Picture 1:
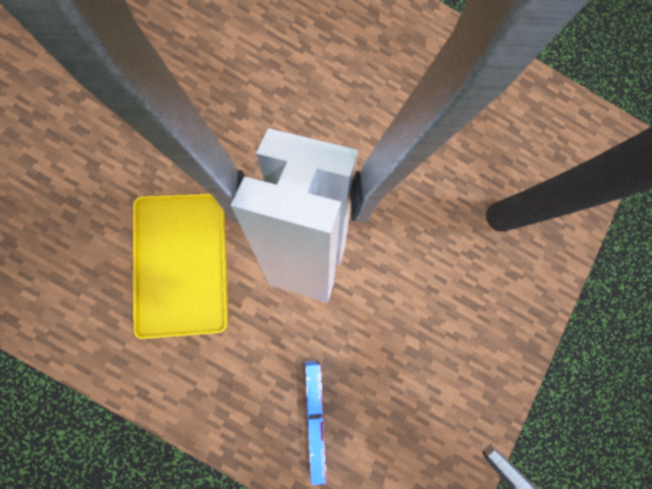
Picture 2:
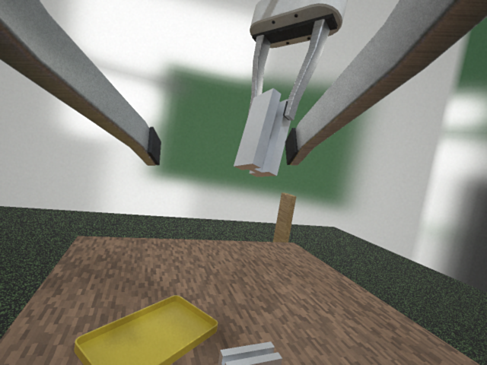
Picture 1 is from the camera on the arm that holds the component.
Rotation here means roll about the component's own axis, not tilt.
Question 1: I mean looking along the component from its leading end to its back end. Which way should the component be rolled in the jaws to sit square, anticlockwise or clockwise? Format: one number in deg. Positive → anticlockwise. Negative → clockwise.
-19

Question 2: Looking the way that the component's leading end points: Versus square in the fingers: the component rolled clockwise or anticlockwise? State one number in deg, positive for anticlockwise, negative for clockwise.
-19
